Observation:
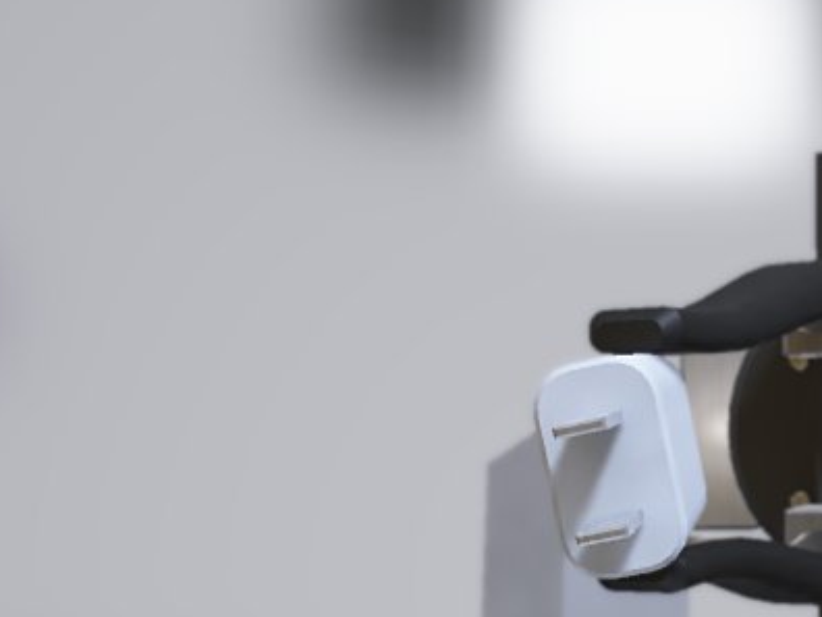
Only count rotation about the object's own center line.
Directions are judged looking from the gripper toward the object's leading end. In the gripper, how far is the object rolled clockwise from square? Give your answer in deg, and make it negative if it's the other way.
10
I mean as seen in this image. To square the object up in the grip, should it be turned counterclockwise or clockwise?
clockwise
